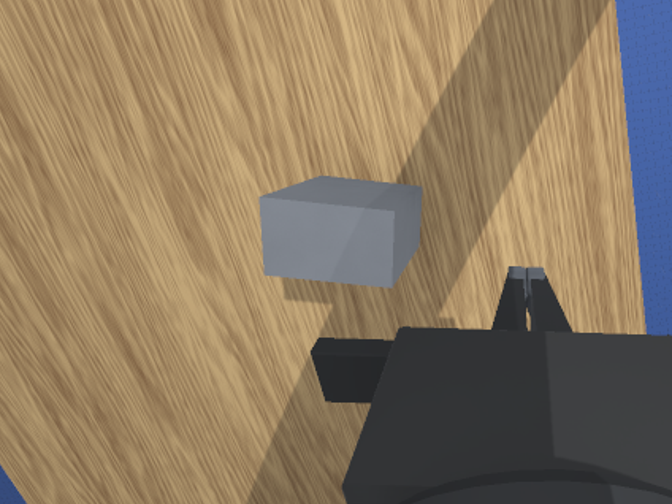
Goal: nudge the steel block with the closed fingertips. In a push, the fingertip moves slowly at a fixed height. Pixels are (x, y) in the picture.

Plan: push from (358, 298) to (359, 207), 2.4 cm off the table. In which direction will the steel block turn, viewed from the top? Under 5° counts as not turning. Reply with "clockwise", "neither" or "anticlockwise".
neither
